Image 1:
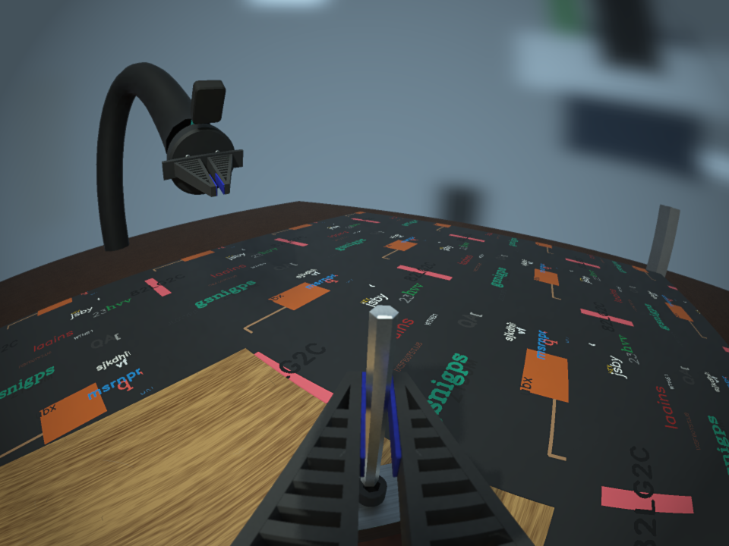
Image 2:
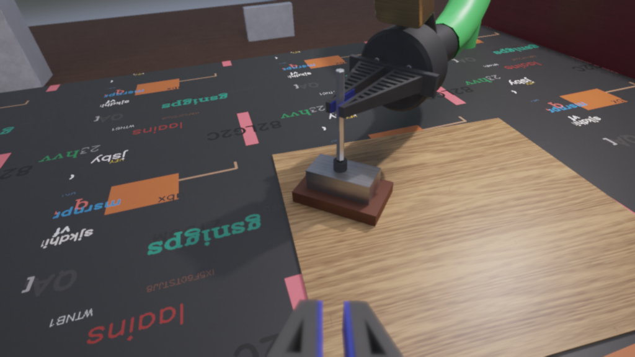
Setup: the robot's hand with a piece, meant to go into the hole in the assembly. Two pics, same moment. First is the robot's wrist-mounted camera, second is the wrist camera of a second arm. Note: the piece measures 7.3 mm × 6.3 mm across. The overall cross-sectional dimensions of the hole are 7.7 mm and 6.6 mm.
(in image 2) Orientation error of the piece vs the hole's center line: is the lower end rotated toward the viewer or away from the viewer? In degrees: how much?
0°
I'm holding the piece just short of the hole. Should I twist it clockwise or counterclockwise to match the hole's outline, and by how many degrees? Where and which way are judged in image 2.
Counterclockwise, 14 degrees.
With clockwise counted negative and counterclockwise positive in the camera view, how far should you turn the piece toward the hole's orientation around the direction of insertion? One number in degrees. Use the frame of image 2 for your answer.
+14°
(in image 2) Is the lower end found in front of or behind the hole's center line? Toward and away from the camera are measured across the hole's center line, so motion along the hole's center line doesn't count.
In front
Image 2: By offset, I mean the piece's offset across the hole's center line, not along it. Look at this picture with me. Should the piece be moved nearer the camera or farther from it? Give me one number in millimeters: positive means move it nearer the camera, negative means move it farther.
-2 mm
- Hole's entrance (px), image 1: (371, 485)
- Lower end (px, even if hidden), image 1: (369, 480)
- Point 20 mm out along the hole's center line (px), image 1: (374, 462)
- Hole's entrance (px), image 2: (340, 160)
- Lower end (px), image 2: (340, 159)
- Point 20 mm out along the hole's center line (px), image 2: (340, 141)
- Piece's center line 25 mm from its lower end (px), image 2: (340, 135)
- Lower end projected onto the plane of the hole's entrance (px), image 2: (340, 161)
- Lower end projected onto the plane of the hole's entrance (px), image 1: (369, 483)
